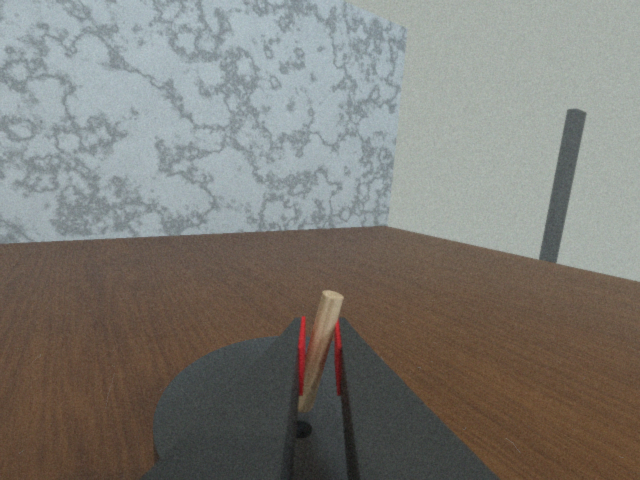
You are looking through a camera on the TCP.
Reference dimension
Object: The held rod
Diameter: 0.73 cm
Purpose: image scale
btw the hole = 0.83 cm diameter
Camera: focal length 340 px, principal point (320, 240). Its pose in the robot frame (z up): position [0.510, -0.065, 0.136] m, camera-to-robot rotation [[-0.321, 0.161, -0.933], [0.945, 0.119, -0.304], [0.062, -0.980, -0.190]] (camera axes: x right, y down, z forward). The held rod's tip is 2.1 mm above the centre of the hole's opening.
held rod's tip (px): (301, 410)
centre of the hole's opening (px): (300, 429)
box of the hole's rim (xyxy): [288, 420, 312, 438]
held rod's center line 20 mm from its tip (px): (315, 360)
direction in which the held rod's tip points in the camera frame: [-0.24, 0.95, 0.19]
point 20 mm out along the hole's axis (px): (303, 376)
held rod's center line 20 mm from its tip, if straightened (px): (304, 359)
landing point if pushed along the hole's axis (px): (301, 415)

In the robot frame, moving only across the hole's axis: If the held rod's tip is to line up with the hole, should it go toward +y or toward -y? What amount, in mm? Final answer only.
2.3 mm +y

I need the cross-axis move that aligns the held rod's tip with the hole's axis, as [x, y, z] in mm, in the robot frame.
[6.5, 2.3, 0.0]

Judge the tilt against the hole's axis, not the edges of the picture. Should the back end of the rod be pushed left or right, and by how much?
Left, 11°

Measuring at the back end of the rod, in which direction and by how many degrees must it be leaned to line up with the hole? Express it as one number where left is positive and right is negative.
+11°

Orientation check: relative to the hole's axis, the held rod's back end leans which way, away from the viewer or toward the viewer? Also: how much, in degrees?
0 degrees

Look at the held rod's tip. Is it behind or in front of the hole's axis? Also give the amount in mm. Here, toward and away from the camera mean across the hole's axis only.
6.9 mm behind

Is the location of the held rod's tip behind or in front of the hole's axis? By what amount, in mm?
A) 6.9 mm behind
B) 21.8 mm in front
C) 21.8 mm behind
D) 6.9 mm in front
A
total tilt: 11 degrees
